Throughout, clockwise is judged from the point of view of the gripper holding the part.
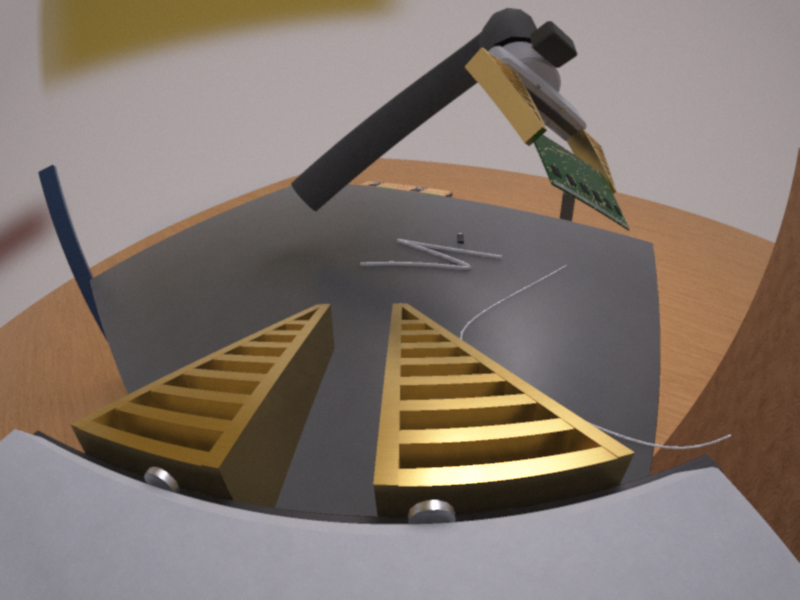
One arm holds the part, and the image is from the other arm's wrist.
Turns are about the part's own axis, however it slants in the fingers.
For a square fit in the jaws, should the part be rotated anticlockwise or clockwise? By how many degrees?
6 degrees anticlockwise
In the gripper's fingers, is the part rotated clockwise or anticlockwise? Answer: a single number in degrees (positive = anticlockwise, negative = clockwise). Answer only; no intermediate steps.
-6
